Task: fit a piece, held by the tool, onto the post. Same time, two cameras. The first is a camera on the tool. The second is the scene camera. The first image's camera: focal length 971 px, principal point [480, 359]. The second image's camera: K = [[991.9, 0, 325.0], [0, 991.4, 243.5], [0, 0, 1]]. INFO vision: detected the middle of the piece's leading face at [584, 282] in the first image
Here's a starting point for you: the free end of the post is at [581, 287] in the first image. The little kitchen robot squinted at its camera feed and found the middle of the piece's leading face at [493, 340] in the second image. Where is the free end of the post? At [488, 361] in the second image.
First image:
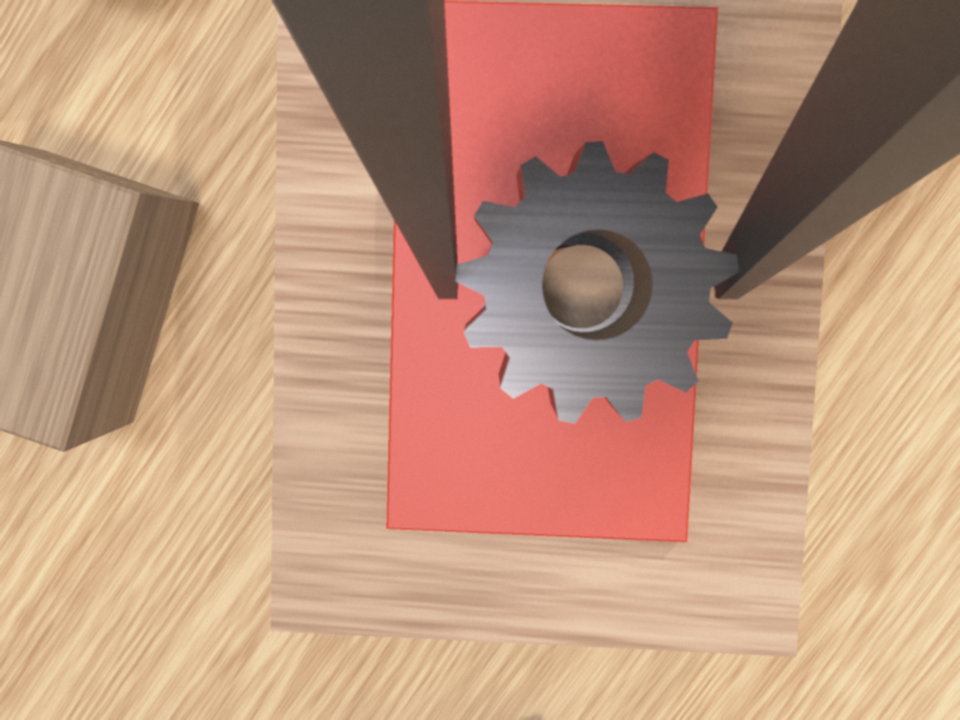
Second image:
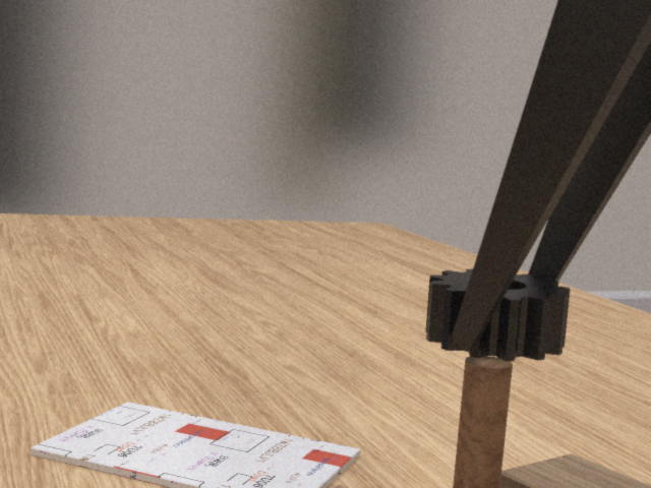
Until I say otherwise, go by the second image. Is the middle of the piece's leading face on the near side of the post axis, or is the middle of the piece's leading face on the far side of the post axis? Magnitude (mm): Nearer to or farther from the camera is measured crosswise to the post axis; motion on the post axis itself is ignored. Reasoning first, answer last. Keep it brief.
Leading end at [493, 340], post at [488, 361]
Gap along the axis ≈ 5.3 mm
Pushed straight on, it lands at [491, 362]
Its miss has a component of 0.4 px to the near side
Scale that way ≈ 1.04 px/mm
Offset = 0.4 / 1.04 = 0.4 mm
=> Near side, 0.4 mm
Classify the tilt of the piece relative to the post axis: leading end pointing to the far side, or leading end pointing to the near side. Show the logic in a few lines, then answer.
If it were straight, the piece would be seen about 77° from end-on
It's seen about 75° from end-on
Its tail end leans 77 - 75 = 2° to the near side, so its leading end points to the far side
=> Far side
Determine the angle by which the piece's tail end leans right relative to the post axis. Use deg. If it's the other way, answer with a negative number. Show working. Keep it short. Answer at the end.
Leading end at [493, 340]
10 mm back along its center line: [497, 299]
If it were straight, that would be at [498, 299]
The difference has a component of 0.6 px left
At about 4.35 px/mm, that's 0.6 / 4.35 = 0.1 mm
Its tail end leans asin(0.1 / 10) = 1° that way, so its leading end points right
=> -1
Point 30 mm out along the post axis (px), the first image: [599, 296]
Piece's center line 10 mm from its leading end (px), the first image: [593, 284]
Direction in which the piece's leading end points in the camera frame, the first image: [0.00, -0.10, 0.99]
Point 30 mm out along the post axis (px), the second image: [501, 236]
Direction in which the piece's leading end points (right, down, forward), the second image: [-0.05, 0.98, 0.18]
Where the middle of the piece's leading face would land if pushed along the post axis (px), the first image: [581, 281]
